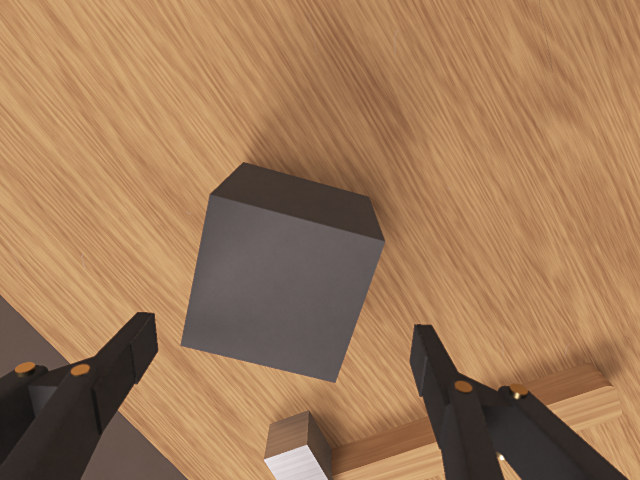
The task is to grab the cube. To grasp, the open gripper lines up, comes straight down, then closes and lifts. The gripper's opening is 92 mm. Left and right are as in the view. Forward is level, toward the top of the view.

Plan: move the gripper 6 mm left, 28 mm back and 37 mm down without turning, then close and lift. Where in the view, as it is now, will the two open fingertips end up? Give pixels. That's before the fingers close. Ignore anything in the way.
(181, 340) and (379, 348)

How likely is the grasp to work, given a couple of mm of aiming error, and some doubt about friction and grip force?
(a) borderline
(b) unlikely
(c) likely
b

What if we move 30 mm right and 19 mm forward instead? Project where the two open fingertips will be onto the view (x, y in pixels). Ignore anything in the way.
(237, 284) and (504, 296)

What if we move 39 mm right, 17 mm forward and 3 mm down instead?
(263, 285) and (523, 296)

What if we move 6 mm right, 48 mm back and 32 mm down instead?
(208, 384) and (404, 393)

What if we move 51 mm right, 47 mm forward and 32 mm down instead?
(302, 185) and (537, 196)

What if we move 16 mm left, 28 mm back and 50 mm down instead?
(169, 324) and (356, 332)

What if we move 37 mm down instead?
(187, 286) and (396, 295)

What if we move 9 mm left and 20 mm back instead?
(139, 376) and (383, 387)
